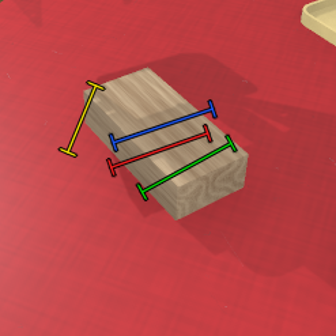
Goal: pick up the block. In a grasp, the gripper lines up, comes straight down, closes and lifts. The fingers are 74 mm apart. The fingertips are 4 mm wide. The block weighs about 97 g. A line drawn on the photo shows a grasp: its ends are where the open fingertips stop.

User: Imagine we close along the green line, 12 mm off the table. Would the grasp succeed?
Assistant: Yes
